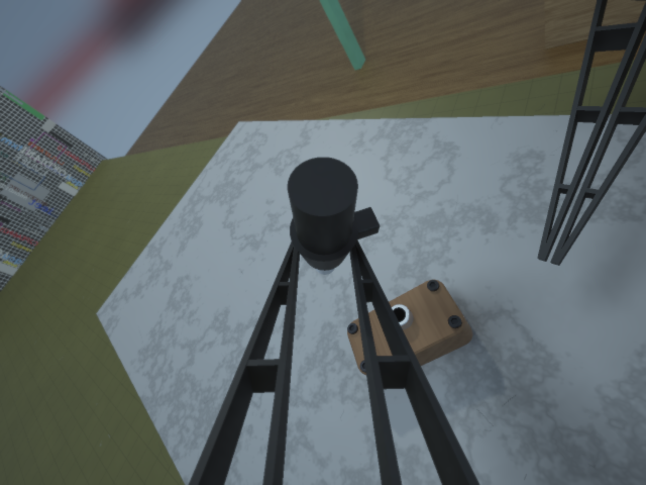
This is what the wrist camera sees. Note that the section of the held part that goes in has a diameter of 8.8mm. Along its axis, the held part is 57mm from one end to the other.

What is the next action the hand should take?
Swing the held part's rear end 29° left and 10° up in the image, pivoting on its leading end. Shift the held part 6.2 mm right and 1.6 mm up in the image. Then push it straight in.
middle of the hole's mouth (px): (398,314)
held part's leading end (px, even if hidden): (325,265)
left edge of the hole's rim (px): (390,316)
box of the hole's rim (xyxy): [390, 307, 405, 322]
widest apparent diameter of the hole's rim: 16 px
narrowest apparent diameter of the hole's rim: 15 px
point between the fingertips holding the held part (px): (324,243)
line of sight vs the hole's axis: 27°
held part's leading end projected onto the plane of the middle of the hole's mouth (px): (388,319)
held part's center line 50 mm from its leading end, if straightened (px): (242,193)
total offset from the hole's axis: 6.4 mm
